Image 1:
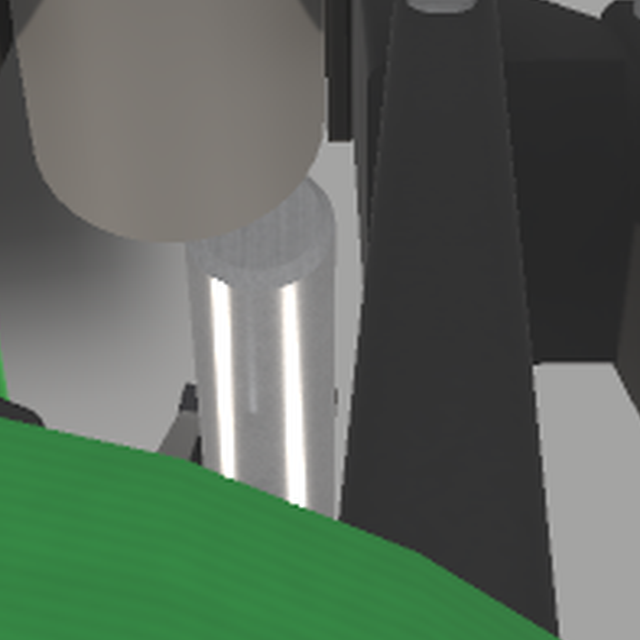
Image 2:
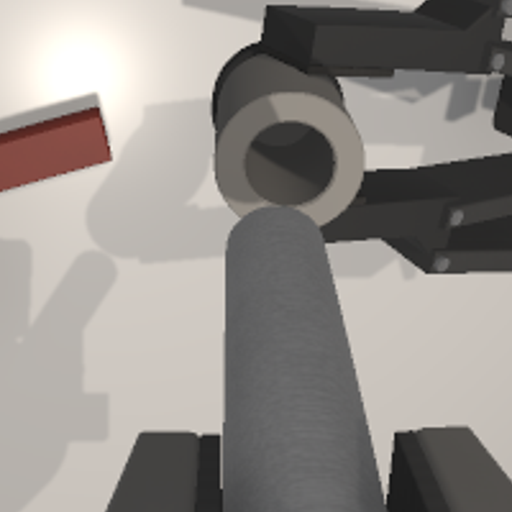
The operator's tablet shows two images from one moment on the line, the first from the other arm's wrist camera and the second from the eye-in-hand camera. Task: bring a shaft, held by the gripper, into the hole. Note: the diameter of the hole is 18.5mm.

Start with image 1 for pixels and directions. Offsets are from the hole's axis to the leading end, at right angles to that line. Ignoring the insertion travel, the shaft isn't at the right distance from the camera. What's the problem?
It's too far from the camera.
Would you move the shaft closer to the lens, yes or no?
Yes
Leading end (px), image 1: (259, 216)
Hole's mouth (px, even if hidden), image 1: (179, 121)
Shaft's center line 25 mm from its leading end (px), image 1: (263, 336)
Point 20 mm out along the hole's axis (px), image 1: (188, 232)
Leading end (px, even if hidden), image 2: (274, 246)
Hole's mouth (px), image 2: (290, 165)
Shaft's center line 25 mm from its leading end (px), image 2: (283, 322)
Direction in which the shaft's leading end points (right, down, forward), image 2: [0.00, -0.47, 0.88]
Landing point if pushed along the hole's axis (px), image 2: (269, 199)
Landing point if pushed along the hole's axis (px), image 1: (254, 98)
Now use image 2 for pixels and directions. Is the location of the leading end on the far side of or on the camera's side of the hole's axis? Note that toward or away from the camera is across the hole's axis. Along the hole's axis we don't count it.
Far side
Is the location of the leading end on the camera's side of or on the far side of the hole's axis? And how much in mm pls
7 mm to the far side
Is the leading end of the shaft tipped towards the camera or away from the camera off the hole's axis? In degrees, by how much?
0°
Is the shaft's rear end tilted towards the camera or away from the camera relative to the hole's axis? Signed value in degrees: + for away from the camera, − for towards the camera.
0
